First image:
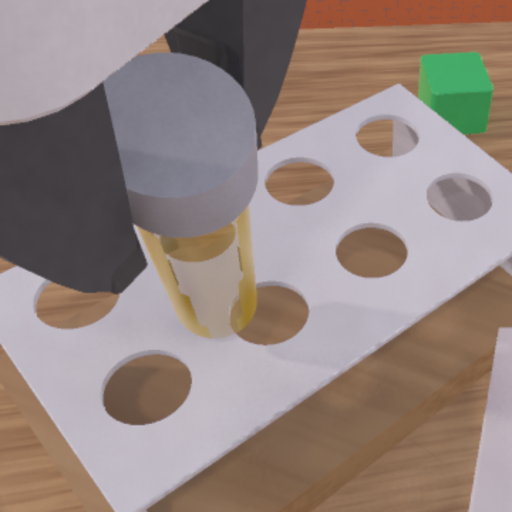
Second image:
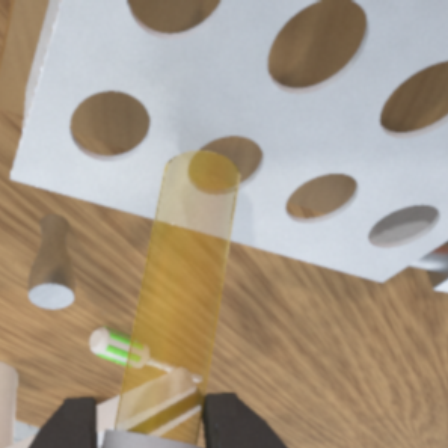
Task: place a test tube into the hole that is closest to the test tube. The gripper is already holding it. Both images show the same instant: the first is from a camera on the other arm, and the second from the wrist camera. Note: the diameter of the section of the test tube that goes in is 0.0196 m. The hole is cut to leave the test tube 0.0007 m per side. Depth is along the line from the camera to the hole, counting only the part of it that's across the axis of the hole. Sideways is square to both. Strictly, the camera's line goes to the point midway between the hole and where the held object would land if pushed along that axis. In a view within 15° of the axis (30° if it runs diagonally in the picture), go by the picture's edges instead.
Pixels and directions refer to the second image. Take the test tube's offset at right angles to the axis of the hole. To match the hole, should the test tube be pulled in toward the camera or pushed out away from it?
Pushed out

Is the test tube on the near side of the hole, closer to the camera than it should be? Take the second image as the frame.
Yes

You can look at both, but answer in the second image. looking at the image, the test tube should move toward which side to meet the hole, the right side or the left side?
the right side

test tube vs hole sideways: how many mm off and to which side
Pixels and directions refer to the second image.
6 mm, left

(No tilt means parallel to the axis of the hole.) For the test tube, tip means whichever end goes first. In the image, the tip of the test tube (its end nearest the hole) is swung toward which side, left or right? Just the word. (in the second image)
right

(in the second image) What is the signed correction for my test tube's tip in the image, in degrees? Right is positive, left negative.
-16.2°

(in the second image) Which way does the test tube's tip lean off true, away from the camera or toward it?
Toward

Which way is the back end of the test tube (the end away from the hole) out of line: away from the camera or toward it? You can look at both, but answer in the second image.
Away from the camera

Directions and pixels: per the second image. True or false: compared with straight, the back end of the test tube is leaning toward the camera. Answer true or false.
false
